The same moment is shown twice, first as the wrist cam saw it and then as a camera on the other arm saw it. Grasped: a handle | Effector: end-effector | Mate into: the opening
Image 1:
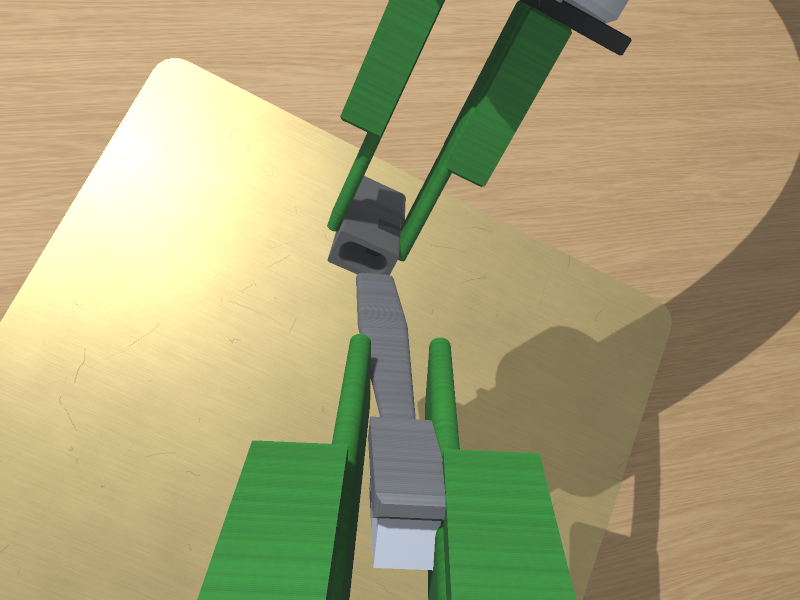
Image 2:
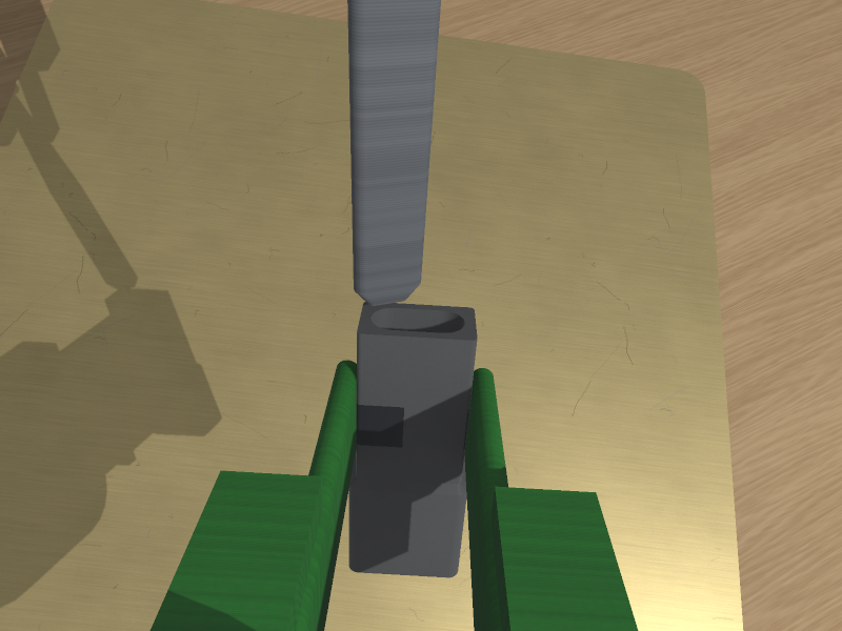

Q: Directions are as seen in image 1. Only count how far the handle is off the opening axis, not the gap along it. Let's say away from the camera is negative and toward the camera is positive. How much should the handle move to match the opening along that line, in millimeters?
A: +5.5 mm
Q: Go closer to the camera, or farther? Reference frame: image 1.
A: Closer.
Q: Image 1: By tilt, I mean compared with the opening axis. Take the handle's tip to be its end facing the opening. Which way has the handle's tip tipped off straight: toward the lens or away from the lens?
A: Away from the lens, by 14°.
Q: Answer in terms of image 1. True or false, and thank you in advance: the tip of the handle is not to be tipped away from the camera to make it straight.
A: True
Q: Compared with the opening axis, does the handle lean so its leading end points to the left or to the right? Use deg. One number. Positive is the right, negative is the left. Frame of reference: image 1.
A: -4
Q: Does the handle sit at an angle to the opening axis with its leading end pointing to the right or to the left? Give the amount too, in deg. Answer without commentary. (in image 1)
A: 4° left
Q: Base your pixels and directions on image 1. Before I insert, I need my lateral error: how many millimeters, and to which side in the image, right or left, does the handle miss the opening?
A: 5.2 mm, right
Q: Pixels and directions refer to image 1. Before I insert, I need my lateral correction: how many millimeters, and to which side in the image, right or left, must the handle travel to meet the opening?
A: 5.2 mm, left
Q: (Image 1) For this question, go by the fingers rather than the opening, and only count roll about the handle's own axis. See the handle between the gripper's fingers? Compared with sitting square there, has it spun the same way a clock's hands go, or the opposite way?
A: It has spun the same way as a clock's hands, by 4°.
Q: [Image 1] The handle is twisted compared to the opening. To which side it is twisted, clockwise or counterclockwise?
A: Counterclockwise
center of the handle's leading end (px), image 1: x=374, y=277
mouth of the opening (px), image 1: x=363, y=258
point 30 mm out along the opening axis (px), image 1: x=355, y=298
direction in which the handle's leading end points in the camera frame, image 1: [-0.08, -0.26, 0.96]
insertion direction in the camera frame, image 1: [0.02, -0.48, 0.88]
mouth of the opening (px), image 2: x=418, y=320
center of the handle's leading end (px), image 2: x=387, y=299
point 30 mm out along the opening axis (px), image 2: x=426, y=171
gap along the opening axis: 2.2 mm
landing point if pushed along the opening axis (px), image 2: x=386, y=309
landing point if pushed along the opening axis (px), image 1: x=374, y=274
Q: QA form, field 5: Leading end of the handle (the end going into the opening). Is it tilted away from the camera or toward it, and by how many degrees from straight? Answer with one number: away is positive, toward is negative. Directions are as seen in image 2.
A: 15°
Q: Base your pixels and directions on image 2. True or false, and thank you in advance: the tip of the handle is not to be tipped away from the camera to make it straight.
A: True
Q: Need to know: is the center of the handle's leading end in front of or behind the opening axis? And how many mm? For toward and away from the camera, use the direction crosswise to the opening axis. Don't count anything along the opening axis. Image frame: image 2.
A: 4.1 mm behind
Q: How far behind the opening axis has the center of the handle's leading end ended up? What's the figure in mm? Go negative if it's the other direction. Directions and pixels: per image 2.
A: 4.1
